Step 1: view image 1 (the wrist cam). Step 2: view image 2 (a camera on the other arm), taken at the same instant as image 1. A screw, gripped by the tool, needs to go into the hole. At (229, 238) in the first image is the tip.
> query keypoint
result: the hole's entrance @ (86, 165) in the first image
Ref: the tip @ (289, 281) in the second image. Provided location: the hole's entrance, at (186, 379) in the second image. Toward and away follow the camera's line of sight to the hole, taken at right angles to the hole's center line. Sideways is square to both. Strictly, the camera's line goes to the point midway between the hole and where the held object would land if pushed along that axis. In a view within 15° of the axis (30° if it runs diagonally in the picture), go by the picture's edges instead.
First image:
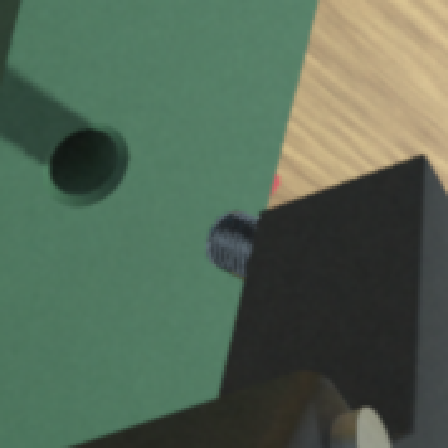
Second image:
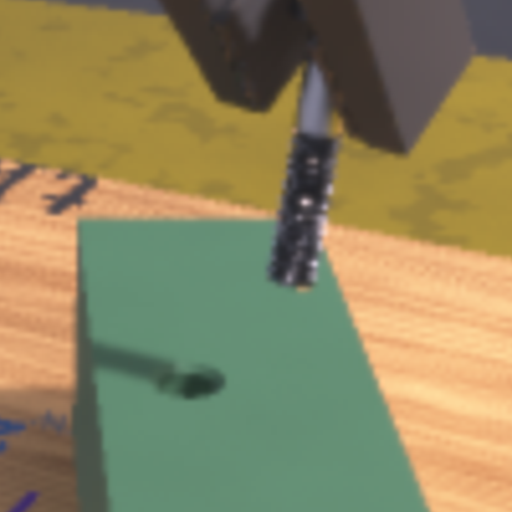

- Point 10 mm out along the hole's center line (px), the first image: (117, 203)
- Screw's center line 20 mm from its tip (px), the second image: (320, 115)
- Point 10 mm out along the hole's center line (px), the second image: (190, 304)
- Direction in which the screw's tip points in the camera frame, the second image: [-0.15, 0.97, 0.21]
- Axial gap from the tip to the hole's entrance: 14 mm
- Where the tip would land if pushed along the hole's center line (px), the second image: (282, 387)
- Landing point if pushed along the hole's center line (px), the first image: (179, 185)
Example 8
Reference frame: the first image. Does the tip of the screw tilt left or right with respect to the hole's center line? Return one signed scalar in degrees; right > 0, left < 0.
-12
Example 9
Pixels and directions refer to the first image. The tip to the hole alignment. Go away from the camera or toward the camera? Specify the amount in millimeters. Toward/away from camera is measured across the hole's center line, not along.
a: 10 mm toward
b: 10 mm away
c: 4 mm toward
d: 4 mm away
a
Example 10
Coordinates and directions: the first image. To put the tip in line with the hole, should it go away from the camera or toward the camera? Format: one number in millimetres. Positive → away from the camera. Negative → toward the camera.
-10
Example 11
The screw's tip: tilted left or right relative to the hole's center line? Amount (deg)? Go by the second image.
Left, 7°
